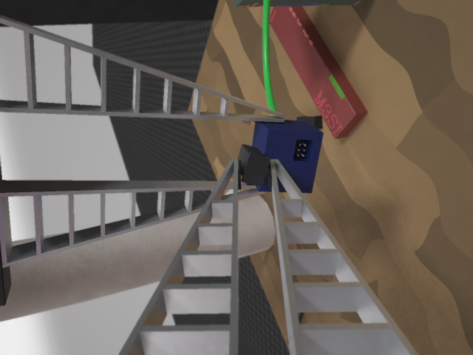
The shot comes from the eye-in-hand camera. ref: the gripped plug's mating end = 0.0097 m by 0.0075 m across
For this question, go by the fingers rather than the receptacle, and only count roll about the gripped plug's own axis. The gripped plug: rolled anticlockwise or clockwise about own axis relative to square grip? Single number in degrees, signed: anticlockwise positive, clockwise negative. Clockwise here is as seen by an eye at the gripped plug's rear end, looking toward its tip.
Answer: -17
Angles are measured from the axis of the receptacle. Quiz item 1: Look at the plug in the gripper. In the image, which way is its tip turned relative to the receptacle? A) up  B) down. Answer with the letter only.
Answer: B
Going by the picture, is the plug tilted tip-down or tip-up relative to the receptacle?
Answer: tip-down
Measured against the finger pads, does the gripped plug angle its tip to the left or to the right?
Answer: left
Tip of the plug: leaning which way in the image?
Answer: Right
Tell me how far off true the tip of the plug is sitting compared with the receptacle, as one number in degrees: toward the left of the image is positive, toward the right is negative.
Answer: -5°
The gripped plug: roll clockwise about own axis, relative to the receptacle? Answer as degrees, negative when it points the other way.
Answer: +10
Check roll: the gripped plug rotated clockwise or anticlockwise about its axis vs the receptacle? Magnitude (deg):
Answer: clockwise, 10°
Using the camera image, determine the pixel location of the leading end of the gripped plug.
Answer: (247,156)
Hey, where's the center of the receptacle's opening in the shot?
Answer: (303,150)
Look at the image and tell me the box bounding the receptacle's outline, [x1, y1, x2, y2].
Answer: [292, 139, 313, 161]
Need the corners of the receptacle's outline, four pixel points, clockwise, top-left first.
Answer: (296,139), (313,140), (309,161), (292,160)
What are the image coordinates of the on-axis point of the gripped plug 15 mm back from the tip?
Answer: (251,163)
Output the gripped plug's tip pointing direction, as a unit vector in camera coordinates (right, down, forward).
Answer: [-0.10, -0.24, 0.97]
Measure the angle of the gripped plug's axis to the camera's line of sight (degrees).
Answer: 13°
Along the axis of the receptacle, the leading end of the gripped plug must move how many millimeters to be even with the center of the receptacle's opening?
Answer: 1.0 mm
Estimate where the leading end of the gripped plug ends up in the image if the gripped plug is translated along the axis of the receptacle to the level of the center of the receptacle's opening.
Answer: (246,155)
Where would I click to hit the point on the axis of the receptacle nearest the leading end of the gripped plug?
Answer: (303,151)
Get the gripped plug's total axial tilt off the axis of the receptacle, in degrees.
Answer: 9°
